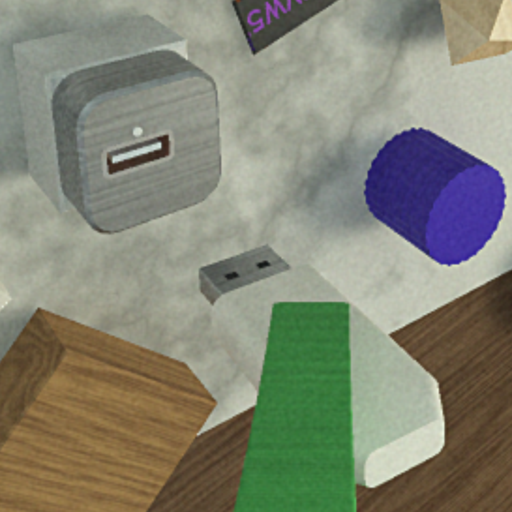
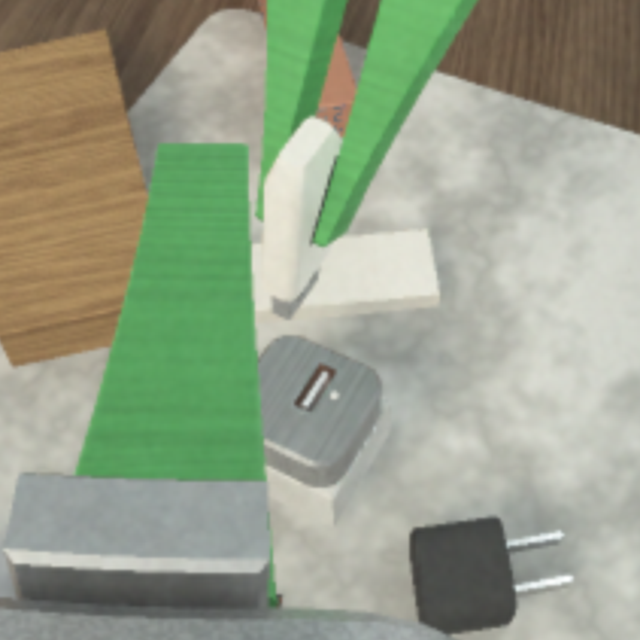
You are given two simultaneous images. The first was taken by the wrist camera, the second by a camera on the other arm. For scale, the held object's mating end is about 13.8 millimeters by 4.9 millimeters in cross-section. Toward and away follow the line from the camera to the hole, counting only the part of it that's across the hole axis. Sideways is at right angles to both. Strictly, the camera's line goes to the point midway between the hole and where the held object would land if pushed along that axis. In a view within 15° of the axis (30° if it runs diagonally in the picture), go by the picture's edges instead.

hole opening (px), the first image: (138, 154)
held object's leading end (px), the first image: (234, 267)
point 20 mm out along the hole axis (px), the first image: (182, 194)
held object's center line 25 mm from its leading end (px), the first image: (303, 341)
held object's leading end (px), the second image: (295, 295)
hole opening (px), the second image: (315, 387)
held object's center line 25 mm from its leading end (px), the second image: (300, 229)
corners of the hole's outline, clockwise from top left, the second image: (319, 362), (337, 370), (310, 413), (292, 404)
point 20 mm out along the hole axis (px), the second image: (313, 350)
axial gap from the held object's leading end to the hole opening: 41.2 mm
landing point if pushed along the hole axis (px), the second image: (302, 379)
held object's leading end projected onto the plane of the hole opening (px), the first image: (137, 172)
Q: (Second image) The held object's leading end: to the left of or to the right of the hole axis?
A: left
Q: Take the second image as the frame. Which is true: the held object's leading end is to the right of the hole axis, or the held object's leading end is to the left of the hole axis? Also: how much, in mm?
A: left, 3.2 mm
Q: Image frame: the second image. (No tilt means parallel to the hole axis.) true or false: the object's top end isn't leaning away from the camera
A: false
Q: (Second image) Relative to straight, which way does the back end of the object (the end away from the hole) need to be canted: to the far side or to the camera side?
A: Camera side
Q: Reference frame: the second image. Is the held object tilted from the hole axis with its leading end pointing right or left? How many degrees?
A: left, 5°
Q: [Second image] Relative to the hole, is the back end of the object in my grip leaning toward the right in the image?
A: Yes
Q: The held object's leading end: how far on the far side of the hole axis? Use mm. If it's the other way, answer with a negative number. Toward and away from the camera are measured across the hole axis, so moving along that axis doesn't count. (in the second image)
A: 2.8
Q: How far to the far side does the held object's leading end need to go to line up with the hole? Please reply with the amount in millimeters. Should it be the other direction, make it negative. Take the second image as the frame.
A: -2.8
